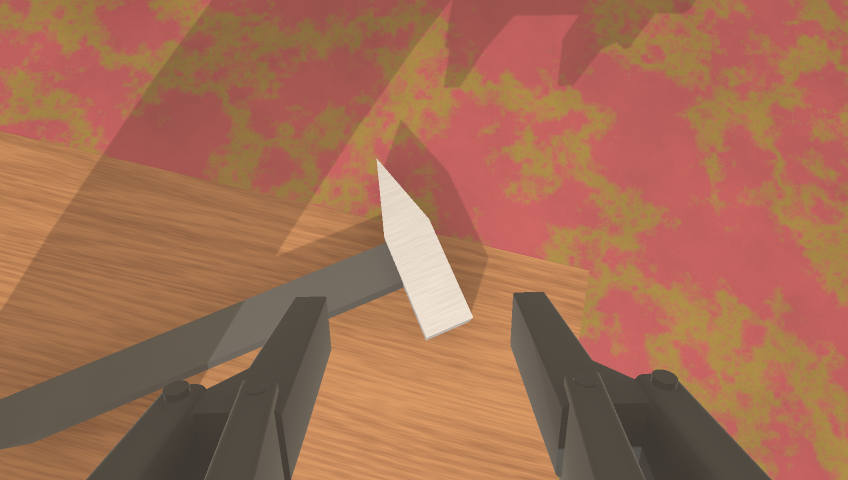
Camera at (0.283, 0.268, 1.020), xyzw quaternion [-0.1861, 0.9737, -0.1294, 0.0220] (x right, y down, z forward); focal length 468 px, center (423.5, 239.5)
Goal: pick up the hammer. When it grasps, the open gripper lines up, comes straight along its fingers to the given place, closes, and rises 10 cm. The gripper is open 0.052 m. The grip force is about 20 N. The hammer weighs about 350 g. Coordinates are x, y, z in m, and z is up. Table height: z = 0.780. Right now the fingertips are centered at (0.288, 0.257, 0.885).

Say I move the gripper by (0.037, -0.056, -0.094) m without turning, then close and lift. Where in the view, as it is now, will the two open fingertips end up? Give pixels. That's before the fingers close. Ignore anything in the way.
(344, 210) and (444, 208)

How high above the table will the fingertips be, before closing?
0.011 m

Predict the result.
It's held firmly, and lifts cleanly.

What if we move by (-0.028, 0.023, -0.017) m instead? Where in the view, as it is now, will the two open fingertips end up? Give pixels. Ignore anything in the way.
(393, 437) and (565, 432)

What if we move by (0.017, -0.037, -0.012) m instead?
(336, 202) and (492, 199)

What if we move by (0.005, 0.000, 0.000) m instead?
(311, 317) and (493, 313)

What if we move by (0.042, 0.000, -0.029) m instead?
(236, 286) and (384, 283)
